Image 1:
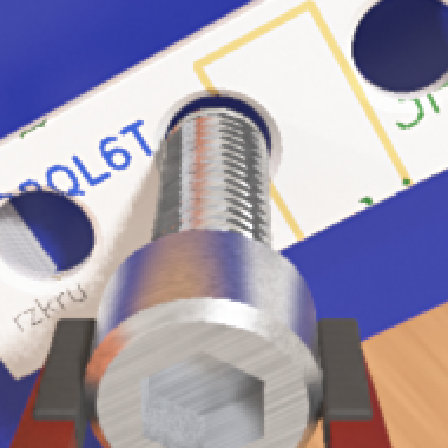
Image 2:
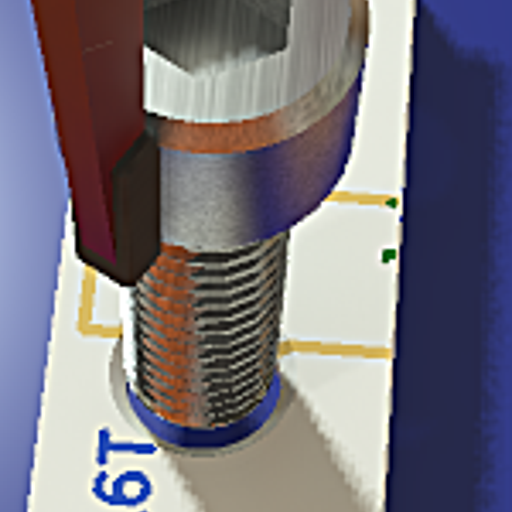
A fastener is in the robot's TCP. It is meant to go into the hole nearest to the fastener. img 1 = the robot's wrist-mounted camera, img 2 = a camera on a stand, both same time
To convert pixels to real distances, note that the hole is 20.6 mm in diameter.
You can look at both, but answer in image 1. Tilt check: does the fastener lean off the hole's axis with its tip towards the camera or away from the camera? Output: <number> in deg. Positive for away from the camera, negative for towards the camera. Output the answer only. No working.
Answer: -2
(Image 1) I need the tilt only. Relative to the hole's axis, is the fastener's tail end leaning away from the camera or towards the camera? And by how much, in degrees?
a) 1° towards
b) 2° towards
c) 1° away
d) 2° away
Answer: d
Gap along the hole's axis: 2.6 mm
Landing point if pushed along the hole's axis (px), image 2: [201, 372]
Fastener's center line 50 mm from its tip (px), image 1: [208, 299]
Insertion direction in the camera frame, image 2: [-0.06, 0.36, 0.93]
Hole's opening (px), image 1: [217, 149]
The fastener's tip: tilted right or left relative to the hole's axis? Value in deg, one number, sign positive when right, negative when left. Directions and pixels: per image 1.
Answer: 0
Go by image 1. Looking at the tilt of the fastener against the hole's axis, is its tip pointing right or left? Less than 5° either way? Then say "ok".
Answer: ok
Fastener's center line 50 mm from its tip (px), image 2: [205, 150]
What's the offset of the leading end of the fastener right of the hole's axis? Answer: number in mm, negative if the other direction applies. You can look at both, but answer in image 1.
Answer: -0.2
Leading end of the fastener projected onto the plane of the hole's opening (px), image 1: [216, 149]
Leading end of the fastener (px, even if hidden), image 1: [216, 154]
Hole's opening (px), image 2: [203, 372]
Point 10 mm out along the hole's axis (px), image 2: [201, 335]
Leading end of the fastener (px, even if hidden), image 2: [201, 363]
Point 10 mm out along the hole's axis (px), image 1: [216, 171]
